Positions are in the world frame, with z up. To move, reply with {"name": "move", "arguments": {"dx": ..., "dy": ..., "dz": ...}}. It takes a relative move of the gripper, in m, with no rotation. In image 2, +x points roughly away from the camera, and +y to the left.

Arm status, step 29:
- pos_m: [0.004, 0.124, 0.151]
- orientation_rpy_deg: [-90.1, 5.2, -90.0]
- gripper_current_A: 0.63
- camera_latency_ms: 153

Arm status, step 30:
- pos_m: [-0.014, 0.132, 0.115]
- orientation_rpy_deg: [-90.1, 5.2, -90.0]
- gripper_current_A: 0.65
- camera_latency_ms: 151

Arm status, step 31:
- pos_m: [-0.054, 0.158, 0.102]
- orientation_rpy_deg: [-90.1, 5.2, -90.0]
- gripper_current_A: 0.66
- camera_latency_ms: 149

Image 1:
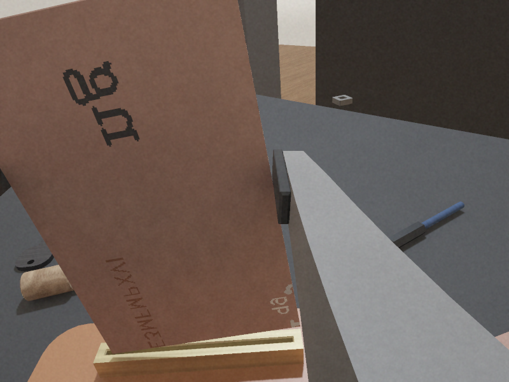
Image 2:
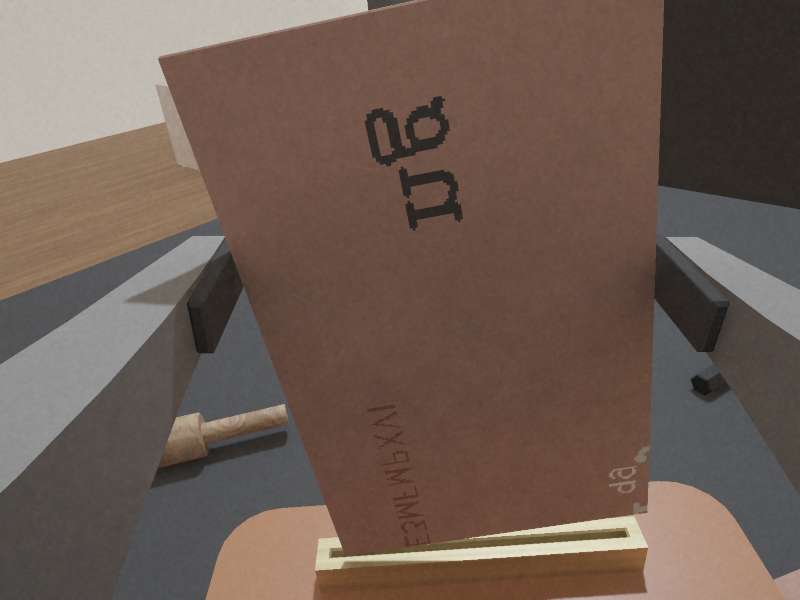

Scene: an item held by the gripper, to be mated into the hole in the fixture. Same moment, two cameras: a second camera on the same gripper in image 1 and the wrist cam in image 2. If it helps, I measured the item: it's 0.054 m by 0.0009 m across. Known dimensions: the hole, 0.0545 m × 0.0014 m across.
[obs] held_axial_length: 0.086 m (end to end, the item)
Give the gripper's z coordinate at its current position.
0.102
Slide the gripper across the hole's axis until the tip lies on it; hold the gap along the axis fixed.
{"name": "move", "arguments": {"dx": 0.001, "dy": 0.003, "dz": 0.000}}
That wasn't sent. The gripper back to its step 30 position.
{"name": "move", "arguments": {"dx": 0.040, "dy": -0.026, "dz": 0.013}}
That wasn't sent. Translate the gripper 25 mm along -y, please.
{"name": "move", "arguments": {"dx": 0.000, "dy": -0.025, "dz": 0.000}}
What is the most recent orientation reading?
[-90.1, 5.2, -90.0]
